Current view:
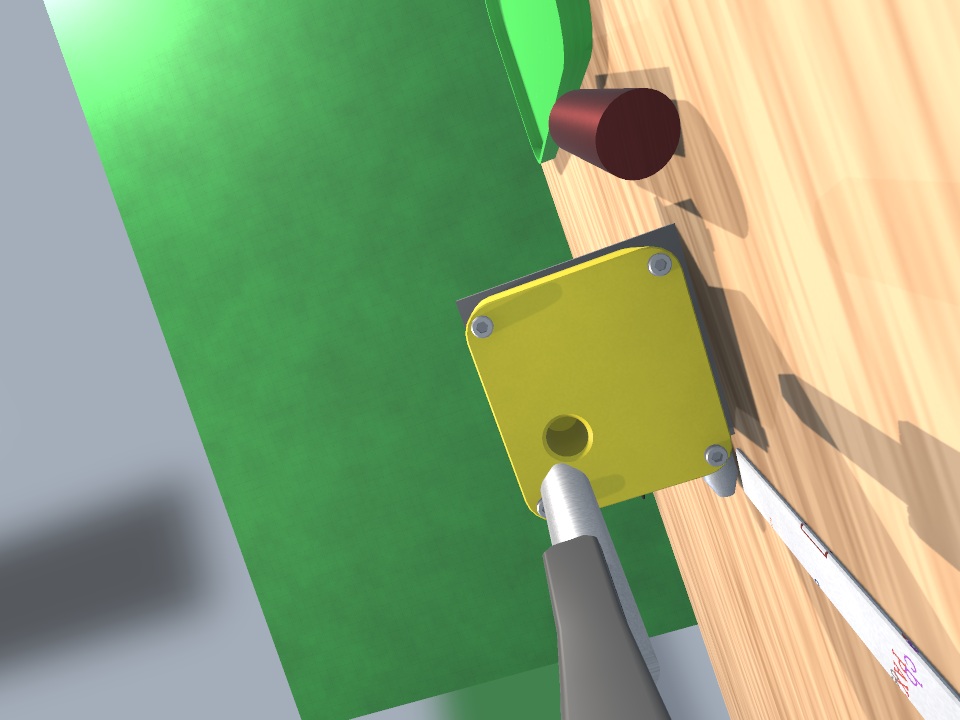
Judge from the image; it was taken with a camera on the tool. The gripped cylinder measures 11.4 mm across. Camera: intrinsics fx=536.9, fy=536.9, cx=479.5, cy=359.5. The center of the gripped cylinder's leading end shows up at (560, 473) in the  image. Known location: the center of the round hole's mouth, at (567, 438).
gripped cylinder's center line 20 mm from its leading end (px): (576, 525)
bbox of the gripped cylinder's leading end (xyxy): [549, 463, 572, 482]
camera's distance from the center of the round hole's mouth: 15.2 cm
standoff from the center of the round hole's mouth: 20.7 mm
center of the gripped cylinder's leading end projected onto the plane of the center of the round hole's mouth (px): (553, 443)
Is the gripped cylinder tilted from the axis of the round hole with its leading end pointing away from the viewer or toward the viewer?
toward
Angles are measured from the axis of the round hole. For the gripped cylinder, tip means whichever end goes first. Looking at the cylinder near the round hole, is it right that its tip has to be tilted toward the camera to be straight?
No
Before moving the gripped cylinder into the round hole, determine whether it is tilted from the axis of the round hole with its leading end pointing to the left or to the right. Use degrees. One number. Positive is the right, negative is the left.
-1
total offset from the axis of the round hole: 4.2 mm
